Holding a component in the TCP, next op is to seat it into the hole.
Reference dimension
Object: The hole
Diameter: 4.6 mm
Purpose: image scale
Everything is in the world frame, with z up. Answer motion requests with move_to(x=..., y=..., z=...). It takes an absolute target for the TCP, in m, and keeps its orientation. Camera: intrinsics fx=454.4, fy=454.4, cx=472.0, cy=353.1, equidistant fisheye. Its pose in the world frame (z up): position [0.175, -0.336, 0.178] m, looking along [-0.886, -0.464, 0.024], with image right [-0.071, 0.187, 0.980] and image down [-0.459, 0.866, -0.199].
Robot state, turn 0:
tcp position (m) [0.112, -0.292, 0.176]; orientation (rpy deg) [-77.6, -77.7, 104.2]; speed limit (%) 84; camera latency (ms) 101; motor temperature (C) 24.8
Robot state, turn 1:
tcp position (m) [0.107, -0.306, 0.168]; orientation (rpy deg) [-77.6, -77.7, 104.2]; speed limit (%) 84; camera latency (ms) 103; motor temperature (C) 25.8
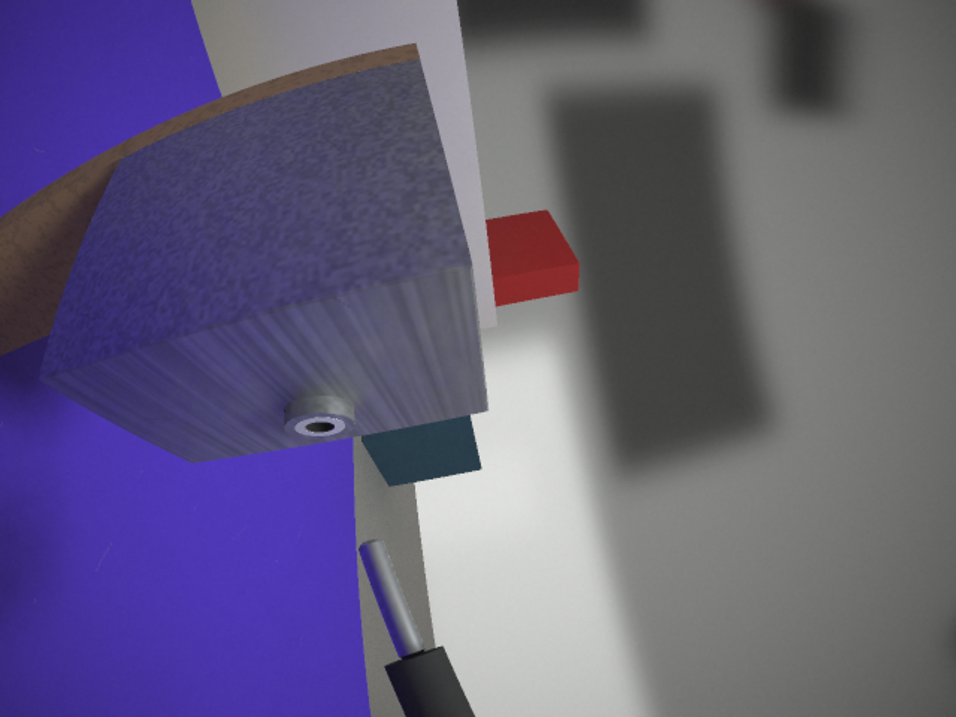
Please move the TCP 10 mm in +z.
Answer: move_to(x=0.107, y=-0.306, z=0.178)
